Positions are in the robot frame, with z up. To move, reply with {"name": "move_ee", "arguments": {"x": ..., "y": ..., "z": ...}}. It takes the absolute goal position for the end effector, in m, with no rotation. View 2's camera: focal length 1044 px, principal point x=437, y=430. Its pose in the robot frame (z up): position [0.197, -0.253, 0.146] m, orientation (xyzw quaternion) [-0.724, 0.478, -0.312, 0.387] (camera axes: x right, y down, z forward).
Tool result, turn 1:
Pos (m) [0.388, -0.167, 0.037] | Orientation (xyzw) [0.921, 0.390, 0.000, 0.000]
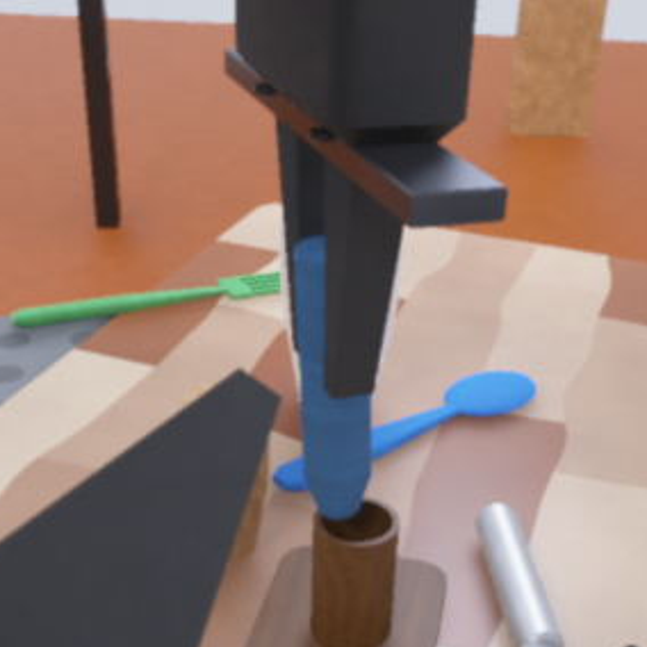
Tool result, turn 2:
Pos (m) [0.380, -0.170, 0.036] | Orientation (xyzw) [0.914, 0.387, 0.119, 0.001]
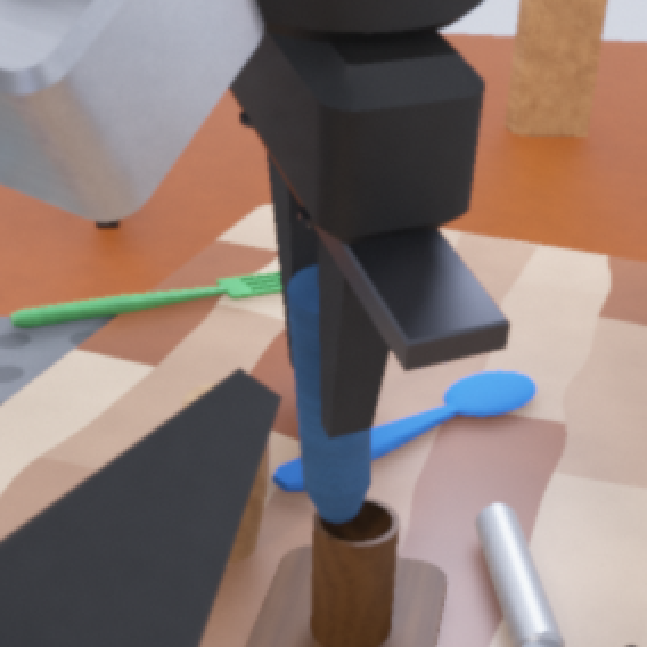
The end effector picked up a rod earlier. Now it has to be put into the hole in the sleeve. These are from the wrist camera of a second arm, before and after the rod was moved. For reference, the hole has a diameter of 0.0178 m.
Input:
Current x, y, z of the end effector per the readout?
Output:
[0.380, -0.170, 0.036]
